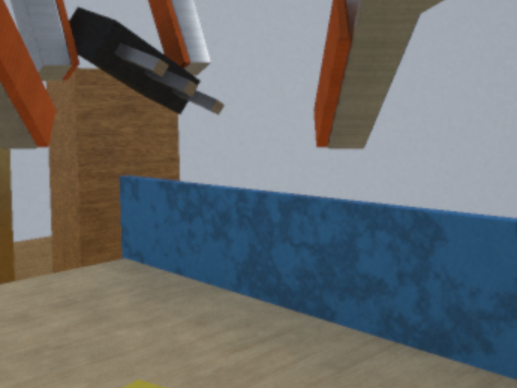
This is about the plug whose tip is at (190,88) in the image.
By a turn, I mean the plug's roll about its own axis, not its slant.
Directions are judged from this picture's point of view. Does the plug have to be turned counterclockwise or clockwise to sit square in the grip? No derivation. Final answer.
Counterclockwise
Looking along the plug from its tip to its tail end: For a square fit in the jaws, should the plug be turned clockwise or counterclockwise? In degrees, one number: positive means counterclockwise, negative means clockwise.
30.8
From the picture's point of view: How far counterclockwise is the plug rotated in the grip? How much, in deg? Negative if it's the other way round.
-30.8
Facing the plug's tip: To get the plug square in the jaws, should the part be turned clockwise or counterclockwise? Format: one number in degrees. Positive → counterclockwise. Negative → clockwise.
30.8
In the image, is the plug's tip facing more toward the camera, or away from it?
Toward
